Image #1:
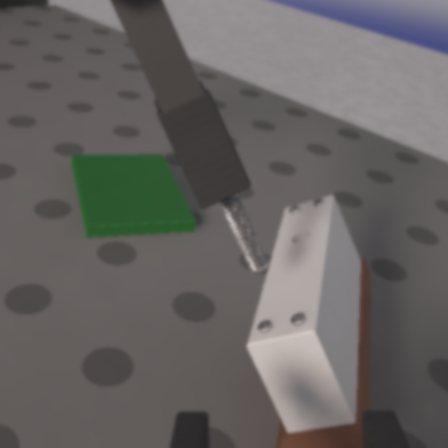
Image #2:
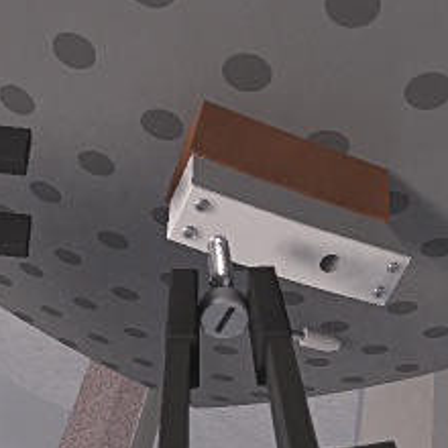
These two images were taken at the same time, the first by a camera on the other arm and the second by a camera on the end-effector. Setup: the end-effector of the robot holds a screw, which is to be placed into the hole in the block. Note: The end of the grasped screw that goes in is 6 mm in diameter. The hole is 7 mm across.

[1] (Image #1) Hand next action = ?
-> Move the screw 15.6 mm to the right and 37.8 mm further from the camera. Then push it straight in.
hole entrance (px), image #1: (300, 237)
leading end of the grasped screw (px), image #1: (259, 266)
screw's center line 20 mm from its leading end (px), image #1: (232, 206)
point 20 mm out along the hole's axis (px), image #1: (279, 188)
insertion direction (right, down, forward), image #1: [0.39, 0.90, 0.20]
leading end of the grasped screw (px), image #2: (218, 244)
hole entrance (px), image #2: (330, 263)
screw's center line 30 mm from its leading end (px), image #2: (223, 300)
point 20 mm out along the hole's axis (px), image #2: (344, 294)
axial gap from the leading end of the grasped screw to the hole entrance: 15.7 mm
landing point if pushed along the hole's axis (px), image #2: (216, 221)
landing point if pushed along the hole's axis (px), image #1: (280, 311)
